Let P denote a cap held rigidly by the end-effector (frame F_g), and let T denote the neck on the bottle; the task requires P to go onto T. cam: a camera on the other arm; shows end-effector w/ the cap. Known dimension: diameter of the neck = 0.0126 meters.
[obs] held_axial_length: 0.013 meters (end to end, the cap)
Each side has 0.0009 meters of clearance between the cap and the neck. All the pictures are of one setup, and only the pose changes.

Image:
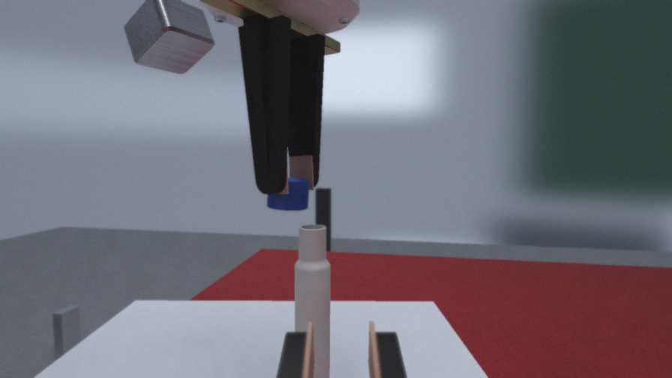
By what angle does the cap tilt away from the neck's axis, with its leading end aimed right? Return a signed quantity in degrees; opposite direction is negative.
-3
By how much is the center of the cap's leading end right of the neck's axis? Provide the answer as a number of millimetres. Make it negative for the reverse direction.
-12

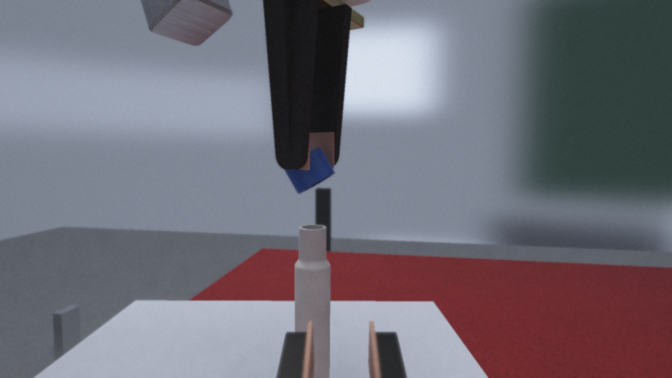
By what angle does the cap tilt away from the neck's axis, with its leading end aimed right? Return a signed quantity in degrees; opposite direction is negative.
30
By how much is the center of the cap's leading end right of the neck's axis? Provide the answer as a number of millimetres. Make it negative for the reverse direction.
2

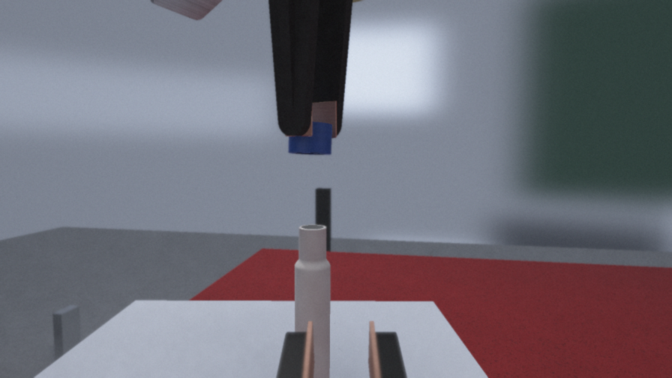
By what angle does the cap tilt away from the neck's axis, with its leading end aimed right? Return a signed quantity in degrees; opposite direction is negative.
-2
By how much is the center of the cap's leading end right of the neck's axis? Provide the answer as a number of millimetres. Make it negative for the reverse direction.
-1

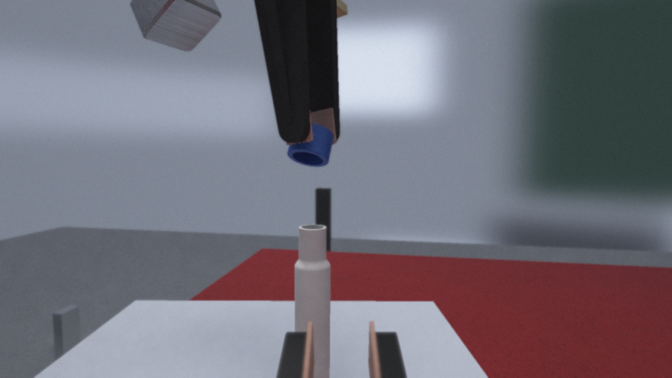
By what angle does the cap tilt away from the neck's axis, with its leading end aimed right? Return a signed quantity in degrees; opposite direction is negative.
-12
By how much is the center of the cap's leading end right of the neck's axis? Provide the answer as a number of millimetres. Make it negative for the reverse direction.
-2

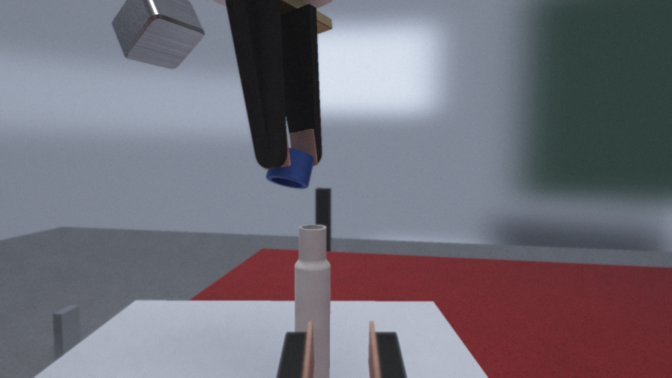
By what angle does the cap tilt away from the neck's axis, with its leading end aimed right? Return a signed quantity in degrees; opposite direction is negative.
-12
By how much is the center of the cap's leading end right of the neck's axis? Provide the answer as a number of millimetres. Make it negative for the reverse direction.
-11
